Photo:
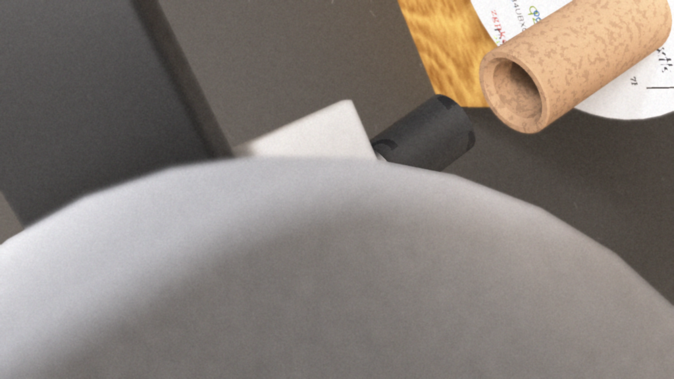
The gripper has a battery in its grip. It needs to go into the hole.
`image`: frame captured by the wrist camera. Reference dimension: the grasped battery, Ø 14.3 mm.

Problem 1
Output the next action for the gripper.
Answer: Tilt the battery's back end 3° up in the image, pivoting on its tip. Shift the battery 2 mm down in the image and 3 mm away from the camera. Then guide it straight in.
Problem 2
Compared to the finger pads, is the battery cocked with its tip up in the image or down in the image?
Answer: Up
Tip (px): [452, 121]
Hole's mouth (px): [511, 93]
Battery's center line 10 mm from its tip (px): [419, 145]
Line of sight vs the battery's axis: 60°
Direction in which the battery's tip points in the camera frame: [0.77, -0.55, 0.33]
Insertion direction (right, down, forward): [0.79, -0.51, 0.35]
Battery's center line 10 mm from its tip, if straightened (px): [418, 143]
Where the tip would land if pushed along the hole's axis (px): [514, 81]
